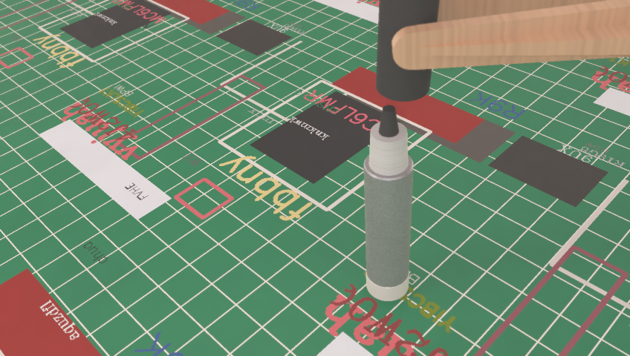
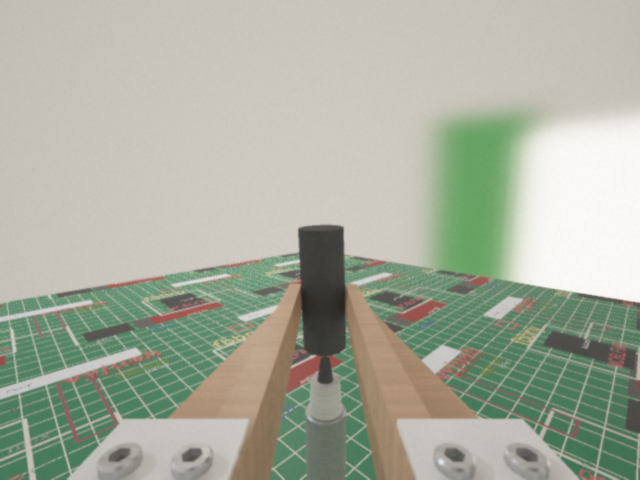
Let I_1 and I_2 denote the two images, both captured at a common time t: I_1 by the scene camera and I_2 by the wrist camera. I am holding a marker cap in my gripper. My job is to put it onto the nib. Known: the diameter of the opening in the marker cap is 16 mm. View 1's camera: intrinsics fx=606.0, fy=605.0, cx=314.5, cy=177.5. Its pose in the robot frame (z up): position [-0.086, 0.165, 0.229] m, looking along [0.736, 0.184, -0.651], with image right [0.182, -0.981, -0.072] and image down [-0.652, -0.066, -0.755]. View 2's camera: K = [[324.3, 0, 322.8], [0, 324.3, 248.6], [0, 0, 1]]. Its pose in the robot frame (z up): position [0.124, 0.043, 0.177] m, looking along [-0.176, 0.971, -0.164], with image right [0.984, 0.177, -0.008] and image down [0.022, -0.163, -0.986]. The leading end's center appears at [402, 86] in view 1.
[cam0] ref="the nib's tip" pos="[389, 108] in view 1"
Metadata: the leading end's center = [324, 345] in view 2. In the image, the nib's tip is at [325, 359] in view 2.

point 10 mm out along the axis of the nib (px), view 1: [389, 85]
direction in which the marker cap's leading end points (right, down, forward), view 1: [0.03, 0.74, 0.67]
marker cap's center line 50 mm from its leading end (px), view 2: [321, 235]
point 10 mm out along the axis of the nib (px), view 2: [325, 338]
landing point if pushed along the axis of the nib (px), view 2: [325, 364]
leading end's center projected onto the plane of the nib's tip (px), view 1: [402, 107]

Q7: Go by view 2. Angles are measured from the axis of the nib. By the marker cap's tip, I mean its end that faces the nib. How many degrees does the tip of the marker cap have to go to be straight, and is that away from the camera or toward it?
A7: 2°, toward the camera

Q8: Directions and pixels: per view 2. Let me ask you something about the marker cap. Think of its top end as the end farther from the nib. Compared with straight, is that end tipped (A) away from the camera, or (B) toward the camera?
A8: B

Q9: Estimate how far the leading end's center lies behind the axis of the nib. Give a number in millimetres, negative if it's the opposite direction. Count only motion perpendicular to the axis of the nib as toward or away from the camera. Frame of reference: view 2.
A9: -5

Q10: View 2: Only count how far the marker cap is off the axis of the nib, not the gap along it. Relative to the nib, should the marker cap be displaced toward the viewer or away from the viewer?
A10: Away from the viewer

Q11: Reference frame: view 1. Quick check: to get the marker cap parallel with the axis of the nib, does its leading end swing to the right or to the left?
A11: right

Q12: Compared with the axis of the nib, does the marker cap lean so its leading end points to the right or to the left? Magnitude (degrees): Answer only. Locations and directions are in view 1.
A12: left, 2°
